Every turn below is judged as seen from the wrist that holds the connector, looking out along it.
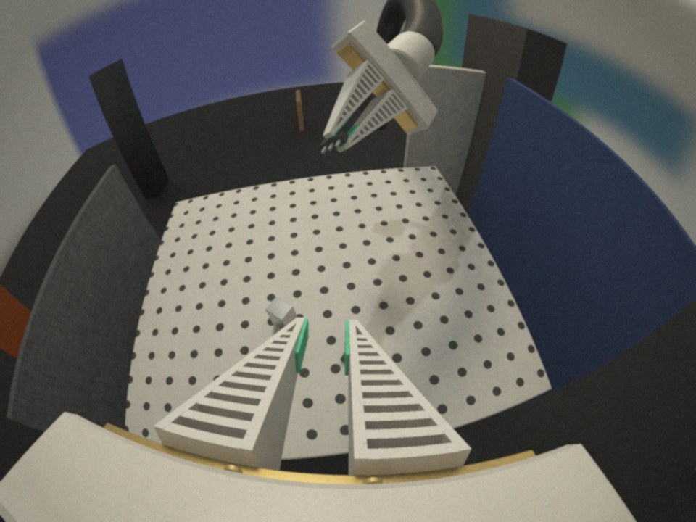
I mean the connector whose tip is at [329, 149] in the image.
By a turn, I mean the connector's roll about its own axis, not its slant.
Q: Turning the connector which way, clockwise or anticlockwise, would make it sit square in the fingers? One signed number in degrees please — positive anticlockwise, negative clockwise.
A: -11
